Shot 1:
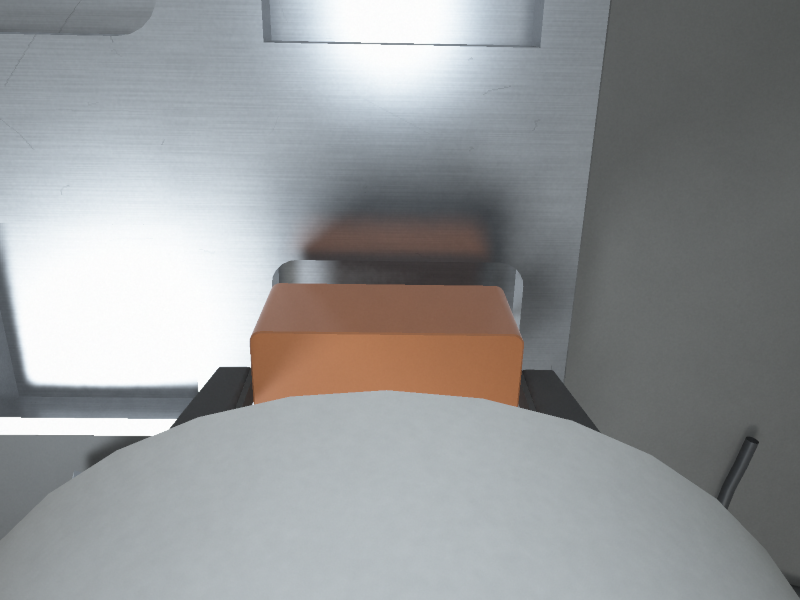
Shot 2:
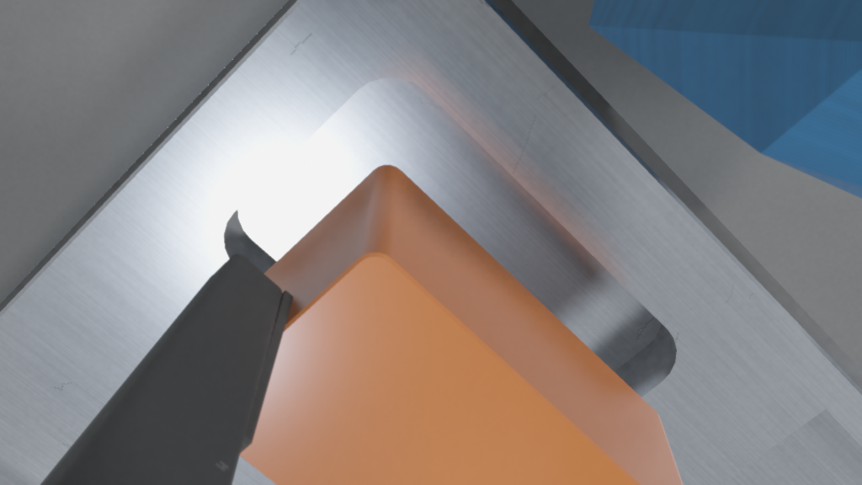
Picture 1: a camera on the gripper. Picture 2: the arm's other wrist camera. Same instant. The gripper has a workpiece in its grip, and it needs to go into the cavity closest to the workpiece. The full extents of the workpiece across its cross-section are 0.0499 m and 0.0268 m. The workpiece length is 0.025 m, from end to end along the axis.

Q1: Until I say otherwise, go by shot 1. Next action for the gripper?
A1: It's lined up and straight, so push it straight in.
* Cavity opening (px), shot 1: (397,330)
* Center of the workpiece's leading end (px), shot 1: (387,340)
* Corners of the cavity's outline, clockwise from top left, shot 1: (270,259), (525,263), (513,395), (277,393)
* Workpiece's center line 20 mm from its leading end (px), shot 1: (386,386)
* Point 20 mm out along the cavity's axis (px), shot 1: (397,371)
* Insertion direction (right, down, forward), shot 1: [-0.01, -0.38, 0.92]
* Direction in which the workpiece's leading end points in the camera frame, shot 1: [-0.01, -0.38, 0.92]
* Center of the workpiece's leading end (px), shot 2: (455,363)
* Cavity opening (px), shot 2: (455,300)
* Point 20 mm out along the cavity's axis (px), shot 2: (457,380)
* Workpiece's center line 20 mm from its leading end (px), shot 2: (457,460)
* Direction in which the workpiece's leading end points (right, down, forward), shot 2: [0.01, -0.41, 0.91]
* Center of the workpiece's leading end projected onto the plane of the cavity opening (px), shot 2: (454,322)
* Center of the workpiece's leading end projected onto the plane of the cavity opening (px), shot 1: (387,321)
